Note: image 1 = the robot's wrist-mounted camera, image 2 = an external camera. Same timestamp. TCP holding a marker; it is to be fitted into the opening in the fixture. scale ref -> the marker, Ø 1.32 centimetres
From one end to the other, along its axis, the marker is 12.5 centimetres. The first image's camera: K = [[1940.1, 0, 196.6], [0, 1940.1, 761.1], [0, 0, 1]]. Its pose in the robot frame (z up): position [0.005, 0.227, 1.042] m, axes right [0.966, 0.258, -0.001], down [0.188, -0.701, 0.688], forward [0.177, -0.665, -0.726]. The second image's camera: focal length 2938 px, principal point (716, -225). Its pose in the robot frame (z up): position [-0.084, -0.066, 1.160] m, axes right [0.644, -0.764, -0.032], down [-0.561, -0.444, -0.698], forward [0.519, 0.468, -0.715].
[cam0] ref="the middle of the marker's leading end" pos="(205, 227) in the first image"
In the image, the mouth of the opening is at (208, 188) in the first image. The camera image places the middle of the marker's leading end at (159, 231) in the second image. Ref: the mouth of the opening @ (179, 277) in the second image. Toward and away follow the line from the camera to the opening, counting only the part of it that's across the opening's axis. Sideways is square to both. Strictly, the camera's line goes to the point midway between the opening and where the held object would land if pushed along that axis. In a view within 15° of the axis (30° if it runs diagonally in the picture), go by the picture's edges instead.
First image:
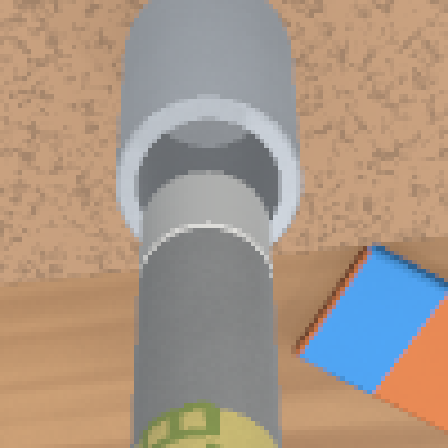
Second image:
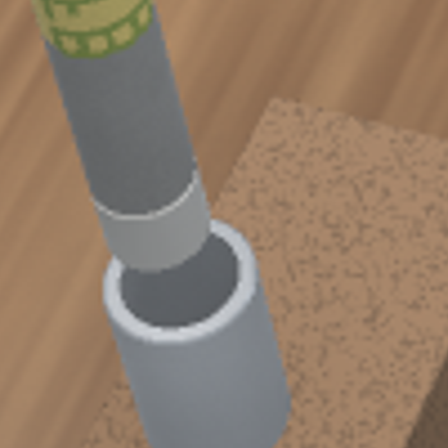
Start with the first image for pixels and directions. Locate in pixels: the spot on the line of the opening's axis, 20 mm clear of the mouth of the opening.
(209, 284)
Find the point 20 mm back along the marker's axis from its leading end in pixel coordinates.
(206, 330)
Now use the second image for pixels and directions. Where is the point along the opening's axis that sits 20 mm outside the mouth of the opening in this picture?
(152, 183)
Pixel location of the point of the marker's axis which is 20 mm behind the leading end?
(131, 133)
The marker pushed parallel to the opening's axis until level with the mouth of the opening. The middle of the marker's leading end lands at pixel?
(172, 277)
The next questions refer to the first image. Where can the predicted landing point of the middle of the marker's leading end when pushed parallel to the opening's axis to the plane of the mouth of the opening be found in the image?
(205, 181)
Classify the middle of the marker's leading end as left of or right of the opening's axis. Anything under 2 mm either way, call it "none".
none
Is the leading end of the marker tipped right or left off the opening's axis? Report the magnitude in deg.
0.0°
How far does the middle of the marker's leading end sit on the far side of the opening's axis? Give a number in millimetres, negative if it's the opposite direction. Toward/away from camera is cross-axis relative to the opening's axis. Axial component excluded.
-0.8
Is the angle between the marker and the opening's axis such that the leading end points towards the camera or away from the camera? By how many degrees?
0.0°
